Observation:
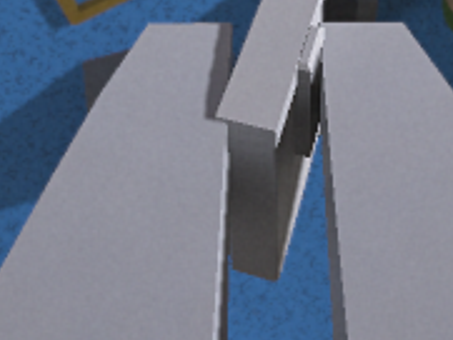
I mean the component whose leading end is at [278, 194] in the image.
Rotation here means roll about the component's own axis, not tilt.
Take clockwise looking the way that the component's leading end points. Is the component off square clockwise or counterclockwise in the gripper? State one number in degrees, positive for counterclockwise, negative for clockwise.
-16.2

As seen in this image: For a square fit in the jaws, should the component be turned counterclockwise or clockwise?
counterclockwise

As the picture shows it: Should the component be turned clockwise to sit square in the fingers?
no

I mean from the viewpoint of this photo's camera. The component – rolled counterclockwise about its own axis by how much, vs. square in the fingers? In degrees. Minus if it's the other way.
-16.2
